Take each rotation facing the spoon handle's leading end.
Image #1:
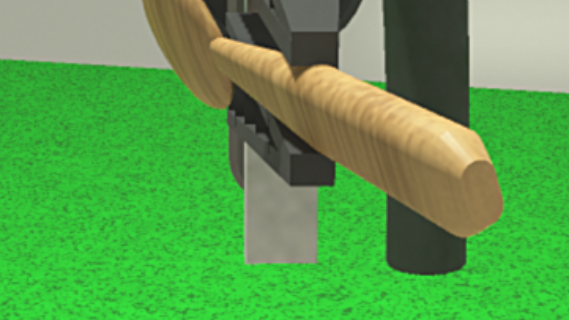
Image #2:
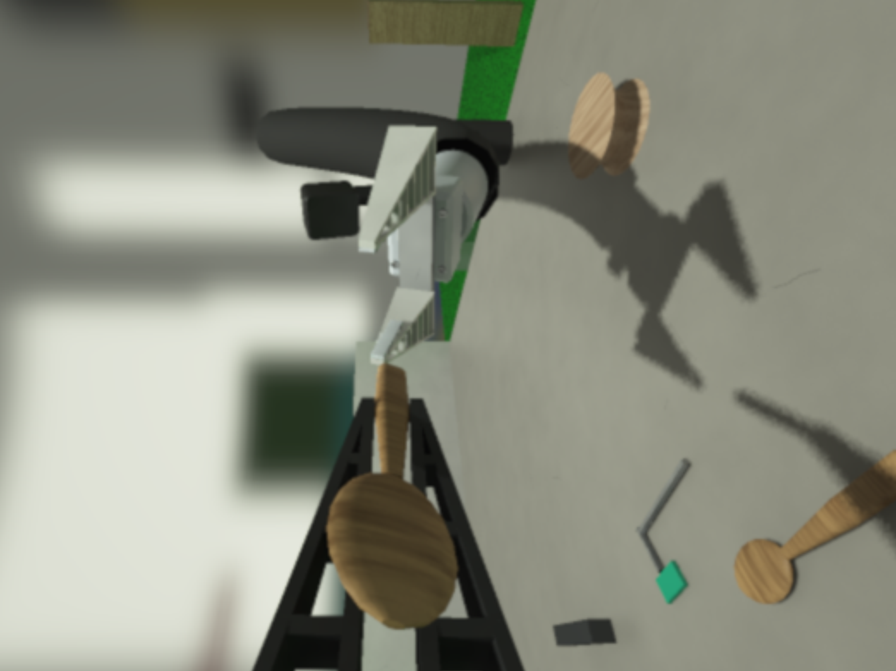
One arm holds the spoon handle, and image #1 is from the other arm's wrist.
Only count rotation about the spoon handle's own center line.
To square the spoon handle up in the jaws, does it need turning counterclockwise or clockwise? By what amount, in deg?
Clockwise, 19°
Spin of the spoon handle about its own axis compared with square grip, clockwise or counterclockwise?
Counterclockwise
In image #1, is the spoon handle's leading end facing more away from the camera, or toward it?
Toward
